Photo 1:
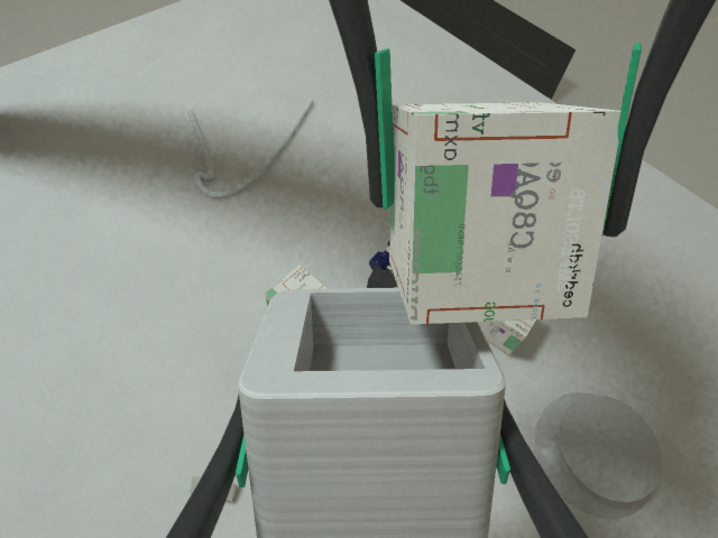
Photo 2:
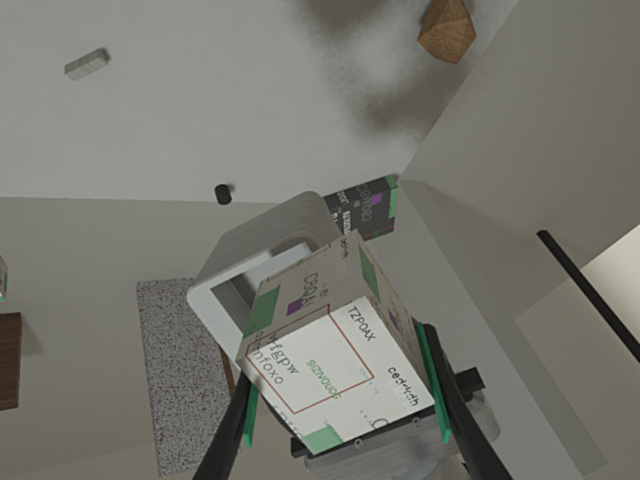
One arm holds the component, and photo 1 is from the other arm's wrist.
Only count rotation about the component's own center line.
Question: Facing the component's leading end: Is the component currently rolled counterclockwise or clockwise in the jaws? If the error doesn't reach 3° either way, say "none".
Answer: clockwise
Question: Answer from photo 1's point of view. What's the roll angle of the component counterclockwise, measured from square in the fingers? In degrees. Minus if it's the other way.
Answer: 29
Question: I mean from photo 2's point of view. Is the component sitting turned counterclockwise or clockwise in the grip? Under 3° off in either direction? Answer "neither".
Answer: counterclockwise
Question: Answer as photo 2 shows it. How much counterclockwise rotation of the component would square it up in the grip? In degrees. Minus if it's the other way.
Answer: -29
